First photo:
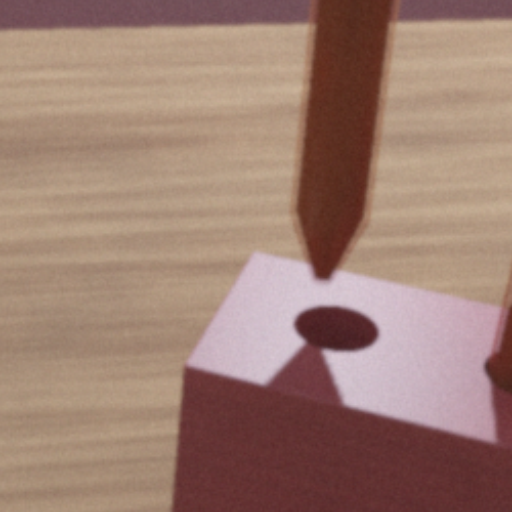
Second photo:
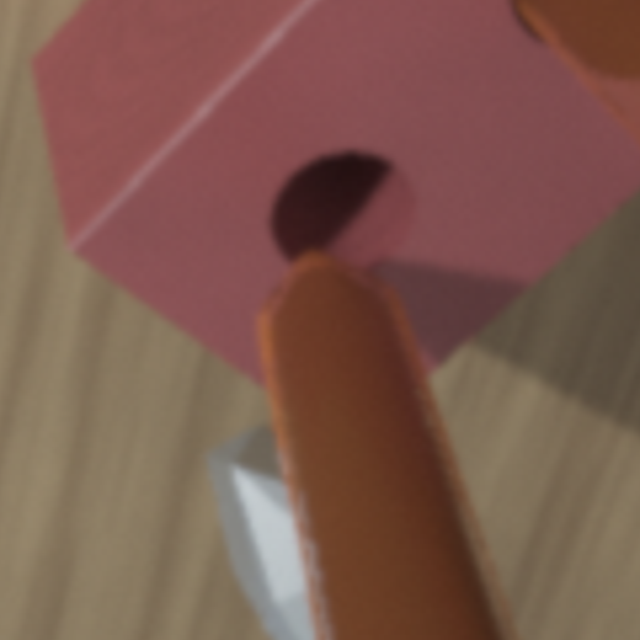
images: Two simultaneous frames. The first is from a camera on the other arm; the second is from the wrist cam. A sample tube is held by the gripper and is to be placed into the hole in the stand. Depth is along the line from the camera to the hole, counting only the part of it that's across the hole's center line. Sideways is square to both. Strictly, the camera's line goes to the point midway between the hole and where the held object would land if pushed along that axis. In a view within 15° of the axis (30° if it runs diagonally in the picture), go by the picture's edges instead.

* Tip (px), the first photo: (322, 281)
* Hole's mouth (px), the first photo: (336, 328)
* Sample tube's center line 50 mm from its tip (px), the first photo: (352, 19)
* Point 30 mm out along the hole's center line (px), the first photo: (358, 187)
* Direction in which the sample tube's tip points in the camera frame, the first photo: [-0.04, 0.88, 0.47]
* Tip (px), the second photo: (314, 265)
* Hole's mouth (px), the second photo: (343, 215)
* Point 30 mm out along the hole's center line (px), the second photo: (419, 364)
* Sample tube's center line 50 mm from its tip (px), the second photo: (392, 556)
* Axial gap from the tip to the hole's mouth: 8 mm
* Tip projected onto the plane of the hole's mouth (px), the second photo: (298, 230)
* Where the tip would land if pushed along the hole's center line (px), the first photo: (316, 316)

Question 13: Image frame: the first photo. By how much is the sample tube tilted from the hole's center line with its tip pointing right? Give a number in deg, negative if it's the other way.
1.5

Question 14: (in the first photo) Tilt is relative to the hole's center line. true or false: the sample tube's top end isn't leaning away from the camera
false

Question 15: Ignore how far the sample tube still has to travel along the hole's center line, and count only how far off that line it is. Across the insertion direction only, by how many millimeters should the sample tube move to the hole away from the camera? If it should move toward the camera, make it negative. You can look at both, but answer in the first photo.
-3 mm

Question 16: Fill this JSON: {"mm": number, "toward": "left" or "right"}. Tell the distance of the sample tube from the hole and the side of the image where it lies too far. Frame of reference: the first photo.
{"mm": 4, "toward": "left"}

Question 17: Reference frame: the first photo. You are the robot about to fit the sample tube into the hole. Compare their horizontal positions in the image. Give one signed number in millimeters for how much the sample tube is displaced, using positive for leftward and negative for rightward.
+4 mm

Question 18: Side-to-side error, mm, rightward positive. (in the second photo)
-5 mm

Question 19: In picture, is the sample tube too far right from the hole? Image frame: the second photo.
No
